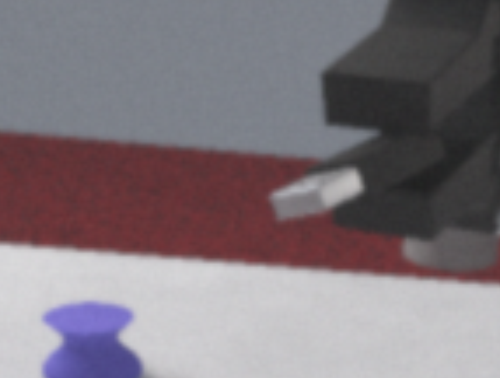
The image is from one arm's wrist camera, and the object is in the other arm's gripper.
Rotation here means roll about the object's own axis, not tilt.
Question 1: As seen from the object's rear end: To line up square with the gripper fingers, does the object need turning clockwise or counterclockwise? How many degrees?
20° counterclockwise
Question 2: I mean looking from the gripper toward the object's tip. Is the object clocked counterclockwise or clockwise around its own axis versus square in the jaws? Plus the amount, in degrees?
20° clockwise
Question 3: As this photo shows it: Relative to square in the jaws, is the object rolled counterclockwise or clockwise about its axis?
Counterclockwise
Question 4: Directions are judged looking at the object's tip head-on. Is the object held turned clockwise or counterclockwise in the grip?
Counterclockwise
